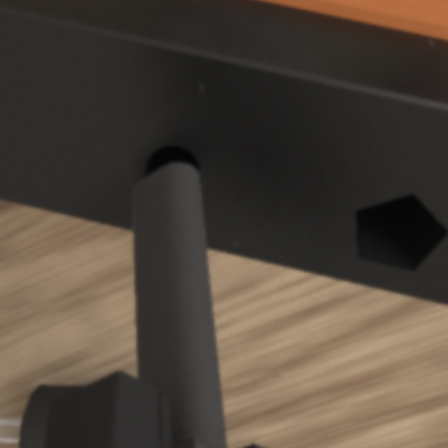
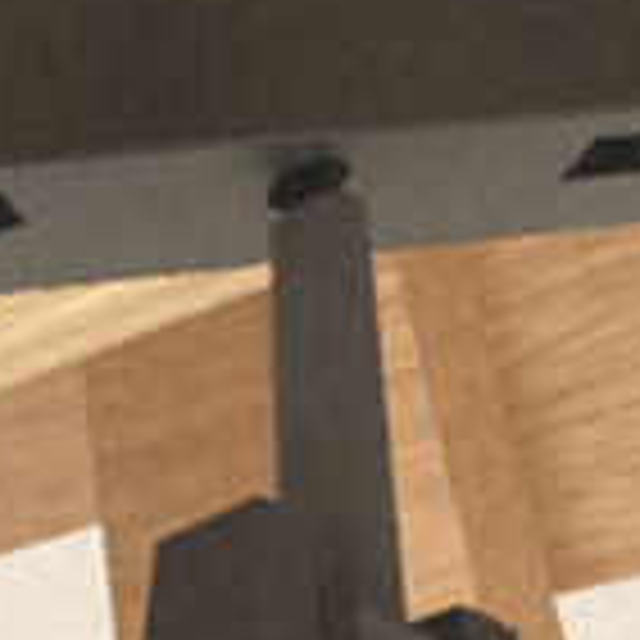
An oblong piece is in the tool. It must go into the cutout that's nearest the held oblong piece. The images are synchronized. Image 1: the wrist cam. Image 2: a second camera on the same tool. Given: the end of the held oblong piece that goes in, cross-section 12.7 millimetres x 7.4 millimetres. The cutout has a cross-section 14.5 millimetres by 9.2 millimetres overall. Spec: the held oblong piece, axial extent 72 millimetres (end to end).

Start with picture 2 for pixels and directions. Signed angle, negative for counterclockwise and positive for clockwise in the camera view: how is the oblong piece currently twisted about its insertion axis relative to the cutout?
39°
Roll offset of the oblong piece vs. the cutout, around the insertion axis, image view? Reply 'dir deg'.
cw 39
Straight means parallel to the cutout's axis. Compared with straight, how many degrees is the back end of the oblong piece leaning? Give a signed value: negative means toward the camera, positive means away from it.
-19°
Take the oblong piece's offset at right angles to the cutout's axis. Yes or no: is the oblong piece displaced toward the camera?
No
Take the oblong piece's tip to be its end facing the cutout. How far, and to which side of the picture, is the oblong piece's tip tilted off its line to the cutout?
7° to the right
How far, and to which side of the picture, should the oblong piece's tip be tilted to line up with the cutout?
7° to the left
